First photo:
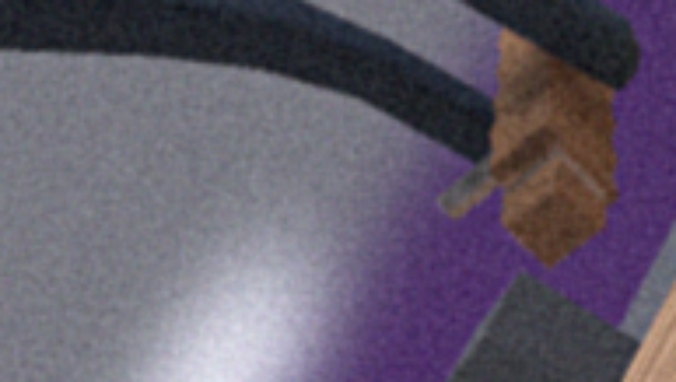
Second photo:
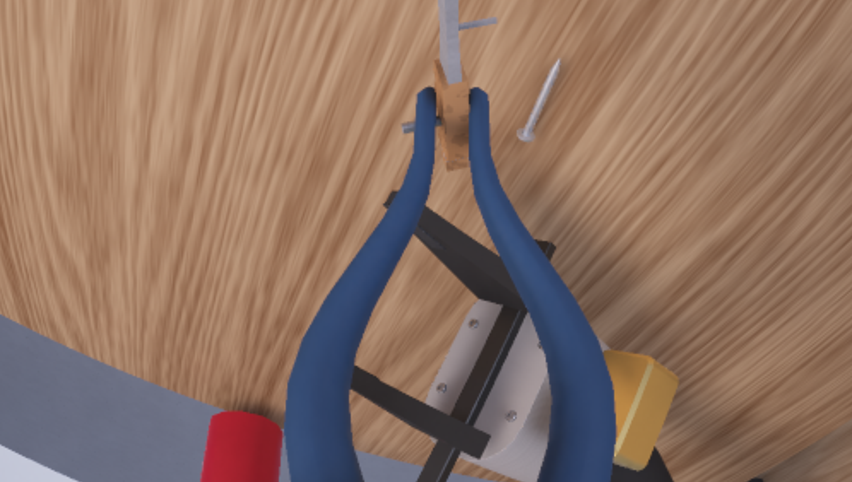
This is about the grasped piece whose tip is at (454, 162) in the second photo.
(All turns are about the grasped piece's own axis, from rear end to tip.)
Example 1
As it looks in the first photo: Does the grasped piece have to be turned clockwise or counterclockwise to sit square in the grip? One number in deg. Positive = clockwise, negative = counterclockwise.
-15
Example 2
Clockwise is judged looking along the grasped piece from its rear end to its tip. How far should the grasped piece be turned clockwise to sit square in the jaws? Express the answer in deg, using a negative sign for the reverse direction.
+15
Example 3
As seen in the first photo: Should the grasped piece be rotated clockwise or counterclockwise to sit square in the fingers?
counterclockwise
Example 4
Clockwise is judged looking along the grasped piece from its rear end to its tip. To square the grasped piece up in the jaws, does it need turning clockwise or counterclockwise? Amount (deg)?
15 deg clockwise
